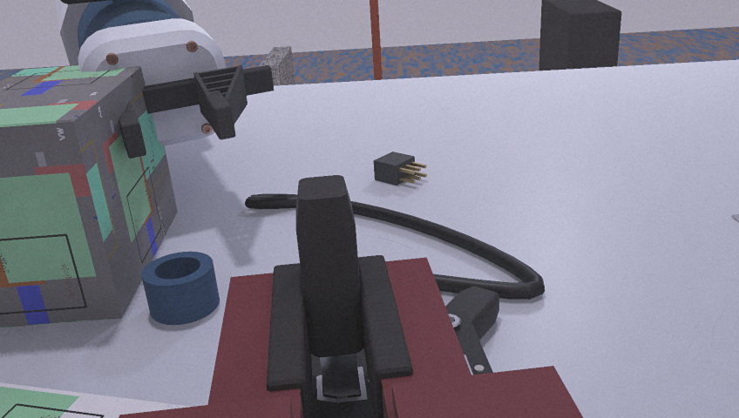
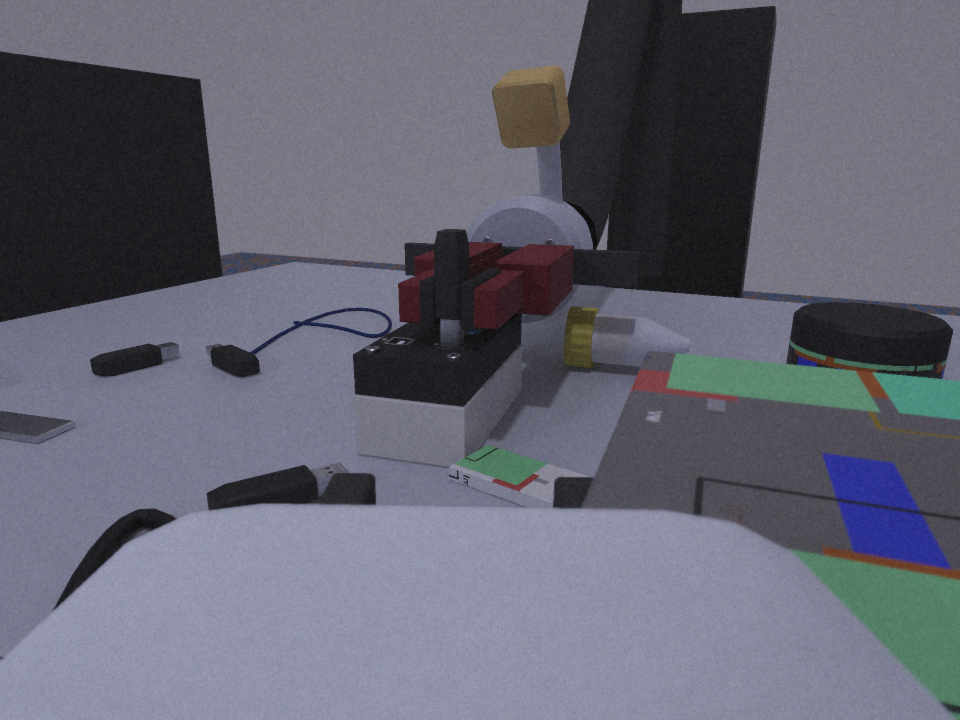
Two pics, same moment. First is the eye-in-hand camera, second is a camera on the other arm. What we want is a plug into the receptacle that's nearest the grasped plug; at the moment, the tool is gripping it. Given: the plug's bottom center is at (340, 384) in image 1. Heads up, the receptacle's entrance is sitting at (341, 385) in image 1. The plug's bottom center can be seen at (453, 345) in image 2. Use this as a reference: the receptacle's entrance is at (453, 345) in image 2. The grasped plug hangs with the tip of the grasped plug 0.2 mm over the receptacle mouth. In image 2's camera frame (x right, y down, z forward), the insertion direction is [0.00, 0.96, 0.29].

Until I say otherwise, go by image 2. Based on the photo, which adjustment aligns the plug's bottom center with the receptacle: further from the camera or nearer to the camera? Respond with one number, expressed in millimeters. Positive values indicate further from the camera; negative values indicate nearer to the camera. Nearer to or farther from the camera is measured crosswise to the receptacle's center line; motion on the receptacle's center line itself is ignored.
0.1
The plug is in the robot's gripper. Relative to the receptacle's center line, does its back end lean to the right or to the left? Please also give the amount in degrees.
0°
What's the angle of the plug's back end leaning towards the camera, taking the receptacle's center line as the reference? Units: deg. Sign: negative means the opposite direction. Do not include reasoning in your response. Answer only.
0
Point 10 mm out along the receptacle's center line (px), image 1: (337, 345)
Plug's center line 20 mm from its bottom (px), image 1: (333, 302)
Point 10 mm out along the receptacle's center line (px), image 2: (452, 321)
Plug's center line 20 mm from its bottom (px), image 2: (452, 295)
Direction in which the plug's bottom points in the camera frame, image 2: [0.00, 0.96, 0.29]
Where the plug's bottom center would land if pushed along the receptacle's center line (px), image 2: (453, 345)
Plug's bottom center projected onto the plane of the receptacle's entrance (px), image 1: (340, 385)
